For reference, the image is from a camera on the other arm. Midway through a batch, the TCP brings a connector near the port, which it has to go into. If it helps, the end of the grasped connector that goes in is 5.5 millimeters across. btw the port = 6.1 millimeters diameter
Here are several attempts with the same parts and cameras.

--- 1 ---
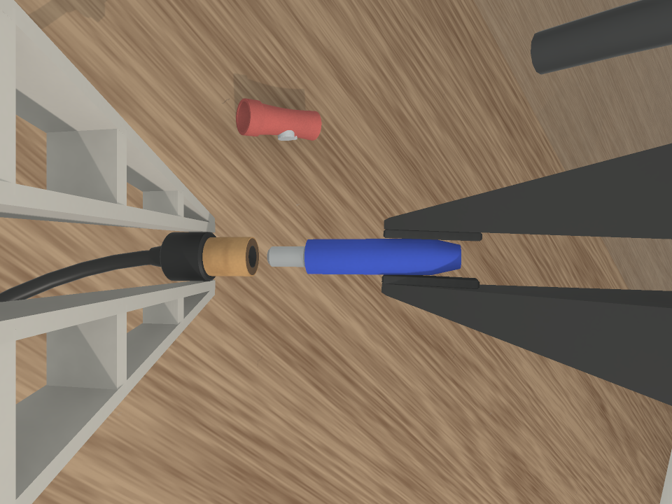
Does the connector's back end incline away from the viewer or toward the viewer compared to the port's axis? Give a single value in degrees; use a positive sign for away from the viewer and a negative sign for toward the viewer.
0
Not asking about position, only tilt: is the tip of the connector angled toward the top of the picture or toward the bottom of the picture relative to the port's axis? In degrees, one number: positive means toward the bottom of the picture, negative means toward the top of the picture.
0
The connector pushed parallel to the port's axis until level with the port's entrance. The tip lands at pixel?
(252, 256)
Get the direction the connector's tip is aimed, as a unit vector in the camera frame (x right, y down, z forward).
[-0.98, 0.00, 0.18]

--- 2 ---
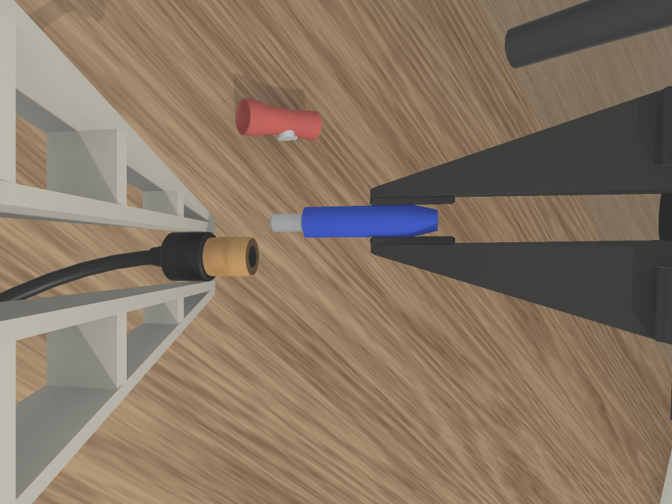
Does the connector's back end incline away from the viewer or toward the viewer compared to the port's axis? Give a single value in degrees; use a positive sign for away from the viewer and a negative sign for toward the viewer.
-1
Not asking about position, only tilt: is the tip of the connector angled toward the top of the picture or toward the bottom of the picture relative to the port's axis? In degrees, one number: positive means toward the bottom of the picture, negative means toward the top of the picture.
0
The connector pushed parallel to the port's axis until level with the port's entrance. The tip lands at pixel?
(271, 222)
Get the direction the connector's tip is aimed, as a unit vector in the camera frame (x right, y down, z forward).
[-0.98, 0.00, 0.20]

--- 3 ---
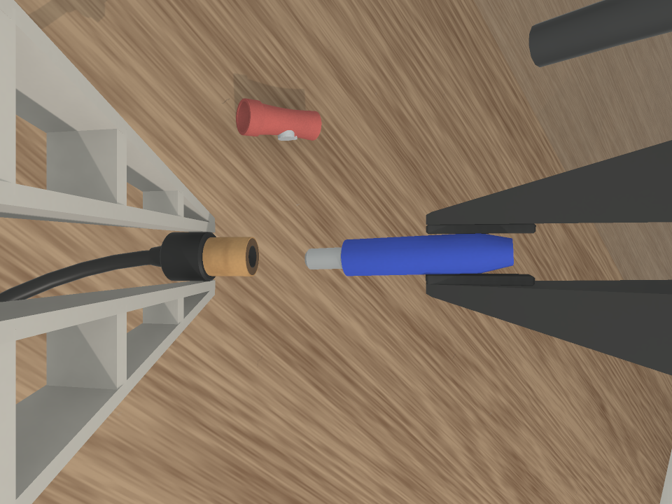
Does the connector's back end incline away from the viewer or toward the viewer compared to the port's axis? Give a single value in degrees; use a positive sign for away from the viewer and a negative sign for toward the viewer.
-10
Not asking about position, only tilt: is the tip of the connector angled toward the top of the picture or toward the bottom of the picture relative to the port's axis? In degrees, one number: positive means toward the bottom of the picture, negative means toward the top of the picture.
2
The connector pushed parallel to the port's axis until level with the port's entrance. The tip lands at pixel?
(250, 259)
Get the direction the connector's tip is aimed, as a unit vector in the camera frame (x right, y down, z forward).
[-0.93, 0.04, 0.36]

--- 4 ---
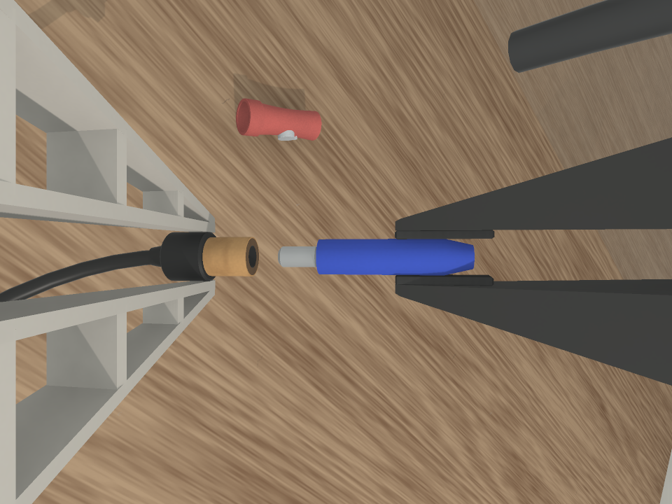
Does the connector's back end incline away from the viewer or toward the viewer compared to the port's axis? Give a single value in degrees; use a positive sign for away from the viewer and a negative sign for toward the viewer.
0
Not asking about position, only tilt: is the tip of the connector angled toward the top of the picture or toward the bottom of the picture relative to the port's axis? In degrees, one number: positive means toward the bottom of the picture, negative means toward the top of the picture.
0
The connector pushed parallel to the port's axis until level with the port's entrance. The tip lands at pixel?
(252, 256)
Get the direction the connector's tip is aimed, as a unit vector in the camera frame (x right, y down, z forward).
[-0.98, 0.00, 0.18]

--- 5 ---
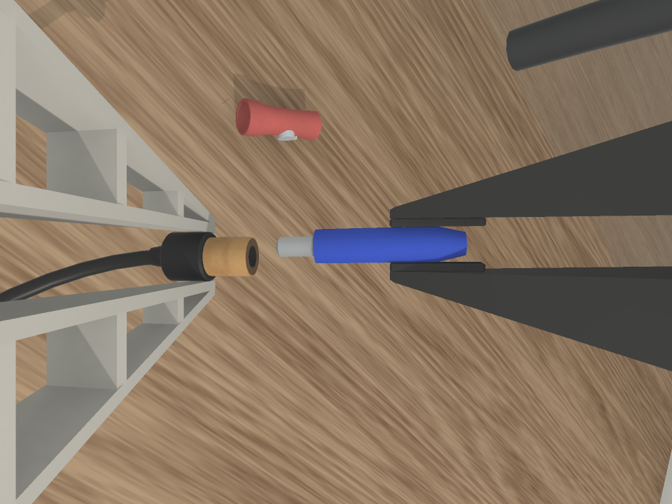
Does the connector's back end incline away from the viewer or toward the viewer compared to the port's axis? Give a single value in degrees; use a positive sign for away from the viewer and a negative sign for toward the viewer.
0
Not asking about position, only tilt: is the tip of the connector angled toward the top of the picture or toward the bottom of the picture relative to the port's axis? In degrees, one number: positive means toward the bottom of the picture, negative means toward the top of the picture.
1
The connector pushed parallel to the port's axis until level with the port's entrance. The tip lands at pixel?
(256, 247)
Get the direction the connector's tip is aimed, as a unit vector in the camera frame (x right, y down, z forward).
[-0.98, 0.01, 0.18]

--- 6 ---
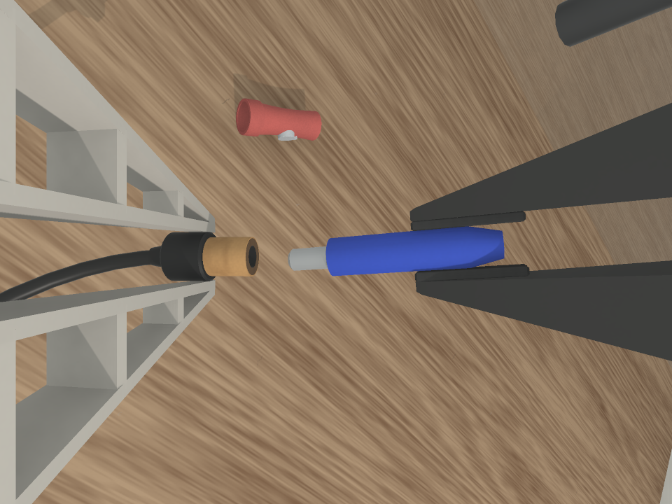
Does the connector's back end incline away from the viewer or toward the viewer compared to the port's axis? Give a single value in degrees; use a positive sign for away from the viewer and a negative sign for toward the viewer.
-8
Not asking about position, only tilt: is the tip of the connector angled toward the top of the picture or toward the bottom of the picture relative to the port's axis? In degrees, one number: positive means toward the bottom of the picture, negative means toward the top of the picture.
4
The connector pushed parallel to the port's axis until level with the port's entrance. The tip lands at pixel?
(243, 259)
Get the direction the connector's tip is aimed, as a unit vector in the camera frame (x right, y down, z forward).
[-0.95, 0.07, 0.31]

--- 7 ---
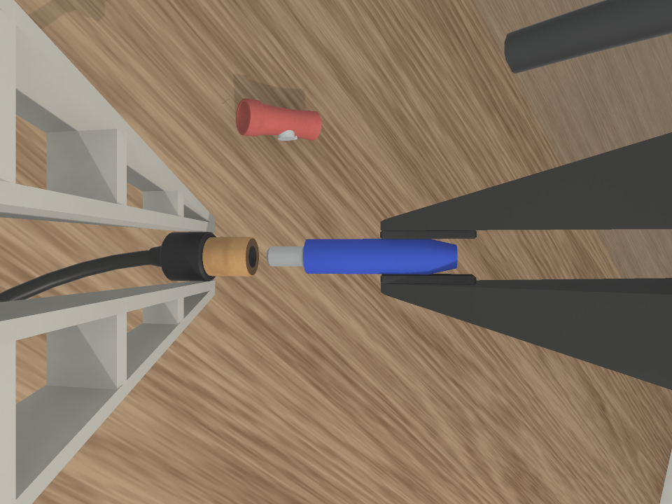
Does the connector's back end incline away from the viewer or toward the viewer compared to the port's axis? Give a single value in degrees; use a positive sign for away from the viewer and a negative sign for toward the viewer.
0
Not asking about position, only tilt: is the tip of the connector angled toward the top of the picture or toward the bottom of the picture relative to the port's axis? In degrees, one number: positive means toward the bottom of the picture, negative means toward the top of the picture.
0
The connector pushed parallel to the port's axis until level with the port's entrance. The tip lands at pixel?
(254, 256)
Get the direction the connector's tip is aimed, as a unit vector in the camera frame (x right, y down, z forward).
[-0.98, 0.00, 0.18]

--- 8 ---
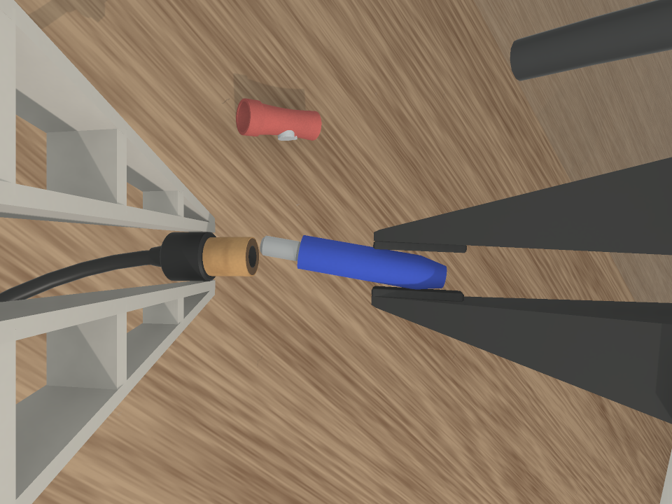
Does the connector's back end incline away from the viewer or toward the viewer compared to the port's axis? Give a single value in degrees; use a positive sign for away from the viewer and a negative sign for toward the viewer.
7
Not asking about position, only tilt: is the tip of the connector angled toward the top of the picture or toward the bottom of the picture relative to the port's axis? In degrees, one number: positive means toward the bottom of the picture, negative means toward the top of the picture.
-10
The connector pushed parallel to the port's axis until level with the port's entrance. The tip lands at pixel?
(253, 245)
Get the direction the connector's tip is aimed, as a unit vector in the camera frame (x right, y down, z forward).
[-0.98, -0.17, 0.06]
